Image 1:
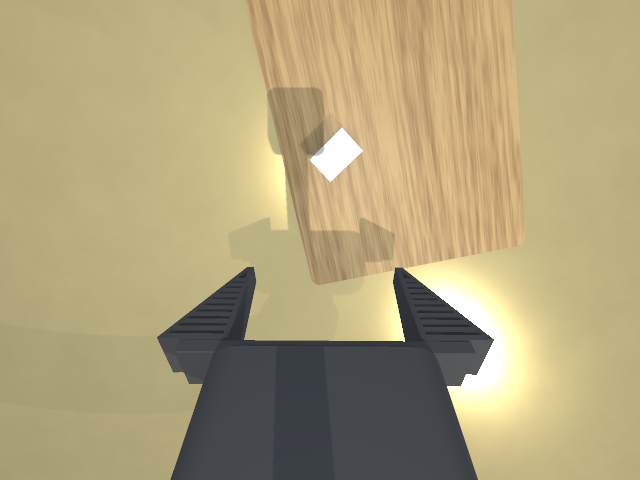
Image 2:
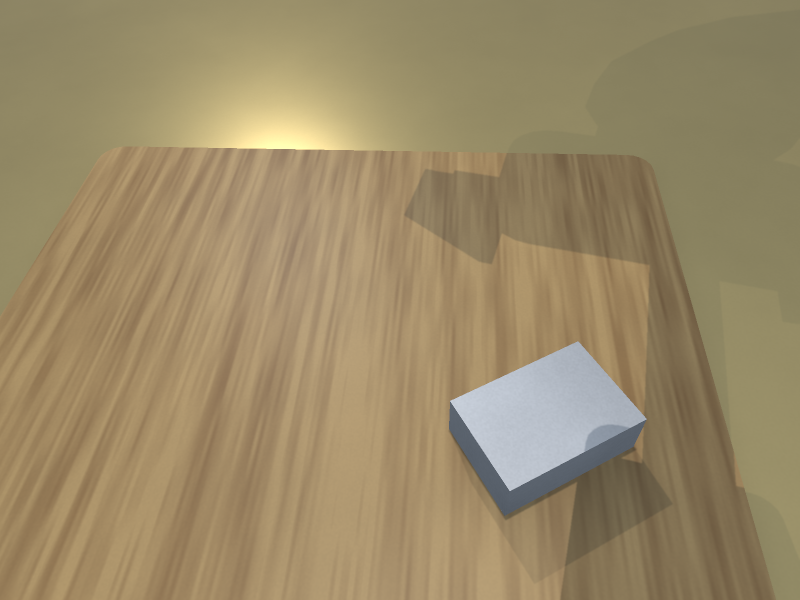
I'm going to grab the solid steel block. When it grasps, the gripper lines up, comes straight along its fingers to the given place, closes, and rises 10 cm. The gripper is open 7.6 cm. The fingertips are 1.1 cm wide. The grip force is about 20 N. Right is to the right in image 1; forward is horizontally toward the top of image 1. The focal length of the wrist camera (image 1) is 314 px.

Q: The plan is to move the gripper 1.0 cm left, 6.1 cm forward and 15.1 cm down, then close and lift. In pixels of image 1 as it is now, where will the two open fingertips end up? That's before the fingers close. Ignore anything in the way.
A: (274, 158) and (353, 158)

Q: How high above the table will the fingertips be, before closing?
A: 0.8 cm

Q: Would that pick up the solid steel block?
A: No

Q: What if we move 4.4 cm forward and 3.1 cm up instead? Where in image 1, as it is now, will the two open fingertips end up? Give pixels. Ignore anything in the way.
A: (233, 202) and (416, 203)

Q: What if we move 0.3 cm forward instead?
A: (254, 268) and (394, 269)

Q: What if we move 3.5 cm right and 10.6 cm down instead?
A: (320, 230) and (408, 230)

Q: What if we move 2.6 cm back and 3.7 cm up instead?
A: (240, 357) and (407, 358)
